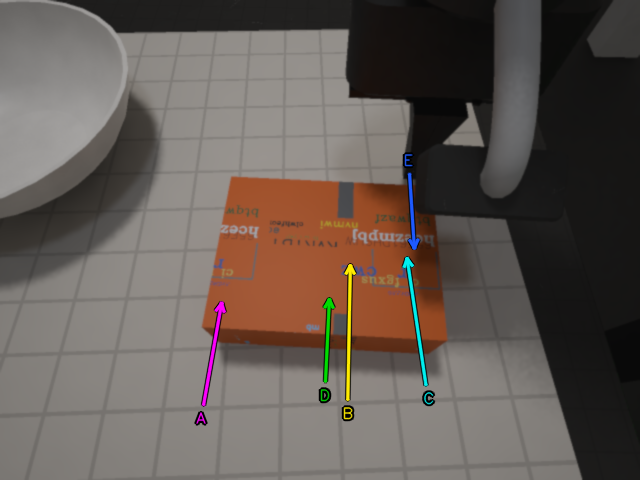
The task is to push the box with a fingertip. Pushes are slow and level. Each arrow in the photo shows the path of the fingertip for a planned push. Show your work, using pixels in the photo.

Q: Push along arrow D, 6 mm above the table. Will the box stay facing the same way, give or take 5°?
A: Center of mass: [327, 263]
Path: [325, 381] to [329, 299]
Looking along the push, its line passes 3 mm right of the center of mass.
That leaves almost no lever to turn it.
Answer: Yes
